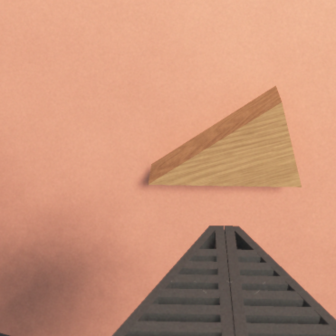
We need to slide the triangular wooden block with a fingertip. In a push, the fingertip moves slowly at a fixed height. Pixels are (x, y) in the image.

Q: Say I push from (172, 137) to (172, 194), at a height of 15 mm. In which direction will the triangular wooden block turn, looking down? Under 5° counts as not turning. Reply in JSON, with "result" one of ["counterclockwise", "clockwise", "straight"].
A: {"result": "counterclockwise"}
